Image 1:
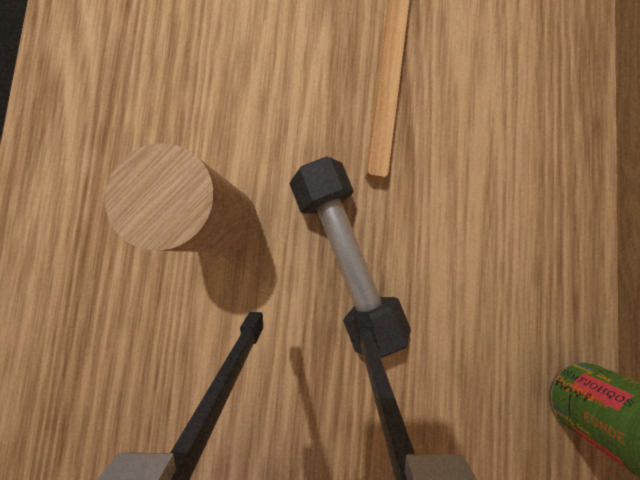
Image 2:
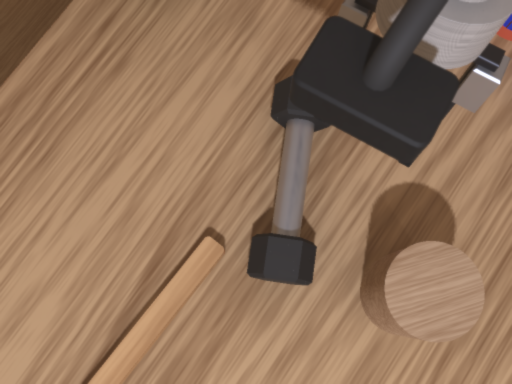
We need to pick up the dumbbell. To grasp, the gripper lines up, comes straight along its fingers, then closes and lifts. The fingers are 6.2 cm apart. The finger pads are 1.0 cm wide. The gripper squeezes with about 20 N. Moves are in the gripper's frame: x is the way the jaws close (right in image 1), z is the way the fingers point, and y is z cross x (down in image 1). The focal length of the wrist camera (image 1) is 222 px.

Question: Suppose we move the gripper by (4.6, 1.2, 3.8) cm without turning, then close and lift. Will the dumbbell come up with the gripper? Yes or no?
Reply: No

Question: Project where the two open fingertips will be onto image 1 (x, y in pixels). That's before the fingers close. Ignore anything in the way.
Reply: (329, 308) and (401, 308)

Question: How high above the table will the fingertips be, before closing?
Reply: 3.3 cm

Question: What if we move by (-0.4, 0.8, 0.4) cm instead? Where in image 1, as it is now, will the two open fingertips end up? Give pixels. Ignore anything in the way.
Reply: (259, 327) and (347, 327)

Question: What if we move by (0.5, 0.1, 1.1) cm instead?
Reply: (273, 313) and (358, 313)

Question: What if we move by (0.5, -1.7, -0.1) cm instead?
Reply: (269, 297) and (363, 297)

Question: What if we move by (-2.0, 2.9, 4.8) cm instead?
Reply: (256, 320) and (324, 320)
